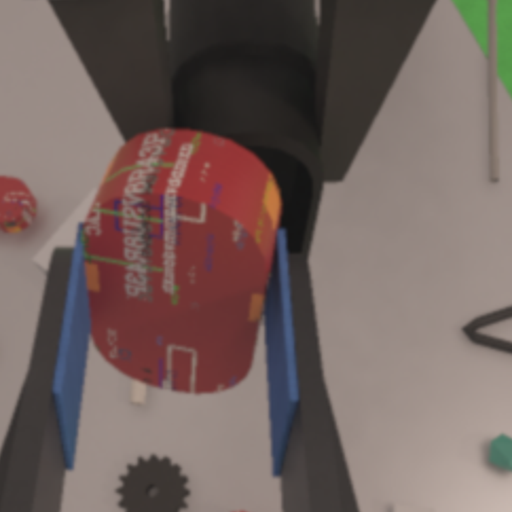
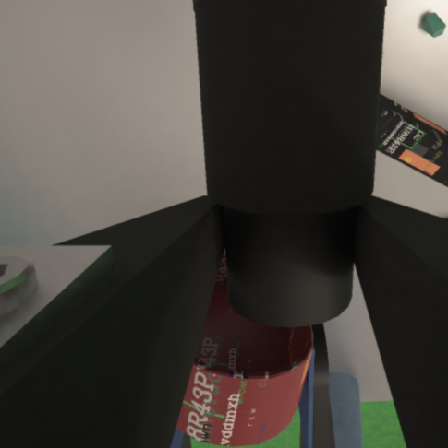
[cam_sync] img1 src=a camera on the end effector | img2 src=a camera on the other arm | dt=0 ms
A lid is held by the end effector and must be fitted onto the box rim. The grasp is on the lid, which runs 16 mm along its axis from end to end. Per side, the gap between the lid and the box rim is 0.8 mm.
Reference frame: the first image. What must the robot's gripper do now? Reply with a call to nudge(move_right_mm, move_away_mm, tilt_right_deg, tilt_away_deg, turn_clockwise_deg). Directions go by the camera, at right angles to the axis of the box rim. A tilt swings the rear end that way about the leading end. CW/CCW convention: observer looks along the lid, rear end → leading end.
nudge(10.0, 3.3, 11, 0, 0)
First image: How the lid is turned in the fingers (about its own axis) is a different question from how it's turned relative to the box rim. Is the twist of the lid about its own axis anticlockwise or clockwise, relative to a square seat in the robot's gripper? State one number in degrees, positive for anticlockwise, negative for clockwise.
0
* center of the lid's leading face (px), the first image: (190, 242)
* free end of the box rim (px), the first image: (243, 232)
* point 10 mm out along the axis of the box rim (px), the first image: (245, 271)
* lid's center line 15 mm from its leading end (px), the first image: (172, 303)
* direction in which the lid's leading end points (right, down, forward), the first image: [0.22, -0.75, 0.63]
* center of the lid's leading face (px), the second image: (244, 291)
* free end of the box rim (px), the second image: (284, 263)
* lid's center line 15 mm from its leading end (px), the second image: (234, 342)
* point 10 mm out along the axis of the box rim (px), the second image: (285, 298)
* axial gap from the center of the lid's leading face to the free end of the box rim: 5.8 mm
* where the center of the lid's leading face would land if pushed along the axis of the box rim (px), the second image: (243, 270)
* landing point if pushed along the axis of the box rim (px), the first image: (191, 220)
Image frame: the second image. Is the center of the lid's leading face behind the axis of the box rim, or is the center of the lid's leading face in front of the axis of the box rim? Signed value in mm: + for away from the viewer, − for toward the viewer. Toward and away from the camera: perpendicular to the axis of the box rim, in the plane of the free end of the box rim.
-2.9
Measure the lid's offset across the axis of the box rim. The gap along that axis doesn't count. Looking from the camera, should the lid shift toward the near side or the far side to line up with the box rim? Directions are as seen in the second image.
Far side
